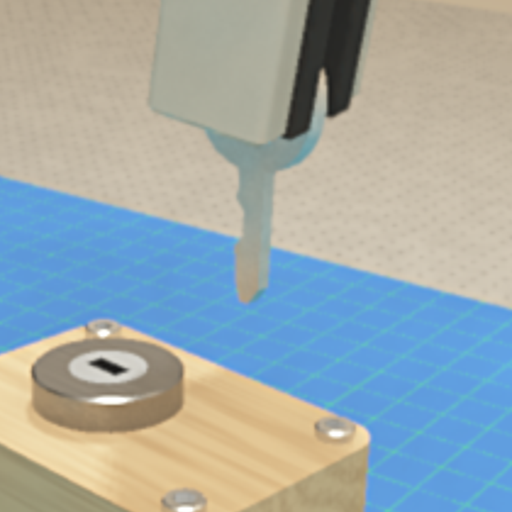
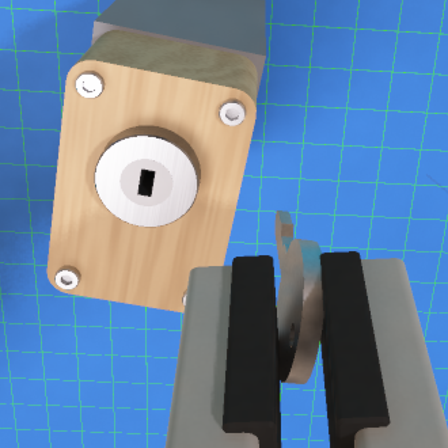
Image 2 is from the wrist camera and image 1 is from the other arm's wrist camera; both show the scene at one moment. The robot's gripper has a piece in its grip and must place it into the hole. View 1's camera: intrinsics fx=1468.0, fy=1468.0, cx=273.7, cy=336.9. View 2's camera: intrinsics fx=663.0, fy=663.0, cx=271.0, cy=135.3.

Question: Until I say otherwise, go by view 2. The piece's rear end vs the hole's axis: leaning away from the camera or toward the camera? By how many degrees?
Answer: Toward, 1 deg
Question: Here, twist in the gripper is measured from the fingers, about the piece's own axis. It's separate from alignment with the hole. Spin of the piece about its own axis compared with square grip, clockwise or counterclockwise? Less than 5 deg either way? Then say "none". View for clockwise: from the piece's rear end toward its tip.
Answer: Clockwise
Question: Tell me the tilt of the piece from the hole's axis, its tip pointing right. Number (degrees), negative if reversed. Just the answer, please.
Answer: -3
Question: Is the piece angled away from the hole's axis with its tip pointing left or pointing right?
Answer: Left
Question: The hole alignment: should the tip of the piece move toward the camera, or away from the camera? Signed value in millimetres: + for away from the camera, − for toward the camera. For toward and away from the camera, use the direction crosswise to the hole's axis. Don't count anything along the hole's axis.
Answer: -2.0
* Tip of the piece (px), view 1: (248, 301)
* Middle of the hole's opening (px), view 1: (108, 366)
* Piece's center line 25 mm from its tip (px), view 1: (256, 157)
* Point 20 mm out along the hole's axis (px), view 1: (107, 246)
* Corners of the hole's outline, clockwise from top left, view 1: (85, 363), (101, 357), (130, 370), (115, 376)
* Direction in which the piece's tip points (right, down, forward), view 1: [-0.06, 0.94, 0.35]
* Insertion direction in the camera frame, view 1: [-0.04, 0.92, 0.40]
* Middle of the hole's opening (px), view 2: (146, 182)
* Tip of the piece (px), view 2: (281, 214)
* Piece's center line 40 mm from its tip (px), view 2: (300, 326)
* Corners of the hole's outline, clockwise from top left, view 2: (141, 168), (155, 171), (151, 197), (137, 194)
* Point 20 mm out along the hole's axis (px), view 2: (130, 228)
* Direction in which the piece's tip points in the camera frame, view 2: [-0.07, -0.38, 0.92]
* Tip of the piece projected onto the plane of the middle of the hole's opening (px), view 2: (281, 208)
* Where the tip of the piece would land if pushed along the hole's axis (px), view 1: (247, 314)
